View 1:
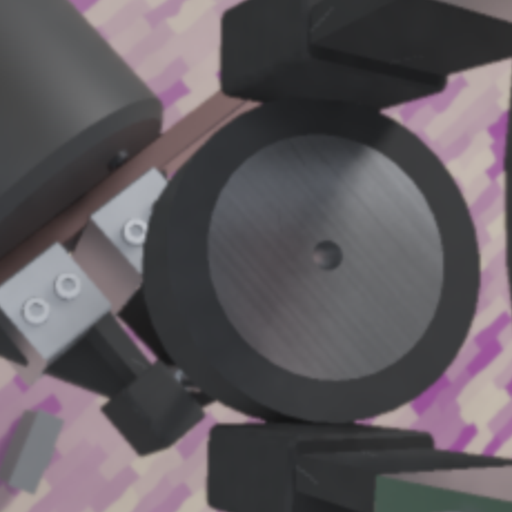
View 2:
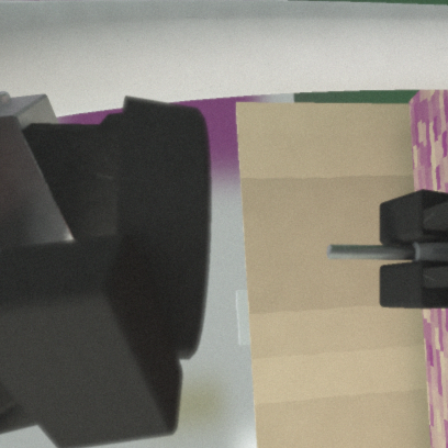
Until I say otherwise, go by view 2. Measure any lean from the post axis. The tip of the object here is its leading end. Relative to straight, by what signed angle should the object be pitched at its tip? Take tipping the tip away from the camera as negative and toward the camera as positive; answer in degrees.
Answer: +10.6°

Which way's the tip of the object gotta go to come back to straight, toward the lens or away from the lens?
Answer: Toward

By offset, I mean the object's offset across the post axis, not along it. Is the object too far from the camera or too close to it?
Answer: Too close to the camera, by 21.1 mm.

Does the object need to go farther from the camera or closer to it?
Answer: Farther from the camera, by 21.1 mm.

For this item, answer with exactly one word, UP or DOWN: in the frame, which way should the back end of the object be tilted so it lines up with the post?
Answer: DOWN

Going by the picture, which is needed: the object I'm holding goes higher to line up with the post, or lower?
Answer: lower

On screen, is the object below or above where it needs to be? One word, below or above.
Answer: above

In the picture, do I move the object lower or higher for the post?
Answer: Move it lower in the picture.
